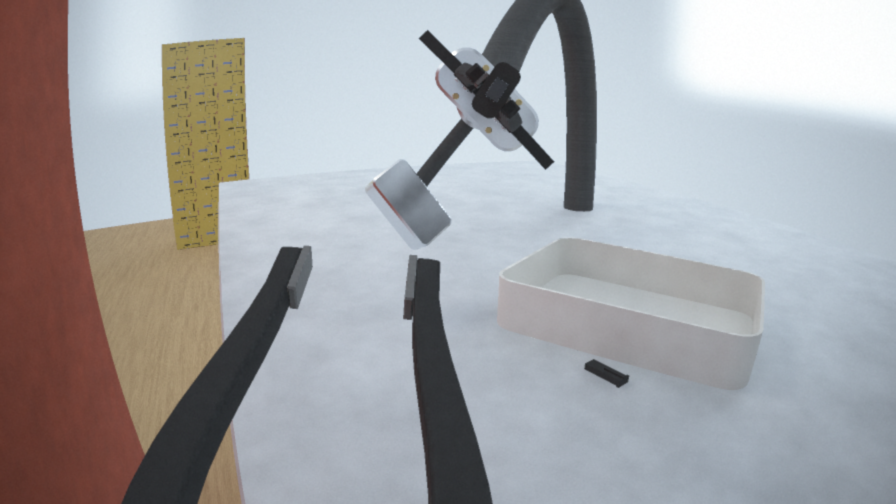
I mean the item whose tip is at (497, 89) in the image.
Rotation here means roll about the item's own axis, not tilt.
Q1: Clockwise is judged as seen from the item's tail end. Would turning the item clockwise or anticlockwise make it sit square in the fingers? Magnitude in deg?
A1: anticlockwise, 13°
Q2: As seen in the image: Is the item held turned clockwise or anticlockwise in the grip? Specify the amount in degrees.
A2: anticlockwise, 13°
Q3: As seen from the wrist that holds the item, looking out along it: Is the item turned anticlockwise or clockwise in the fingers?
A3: clockwise
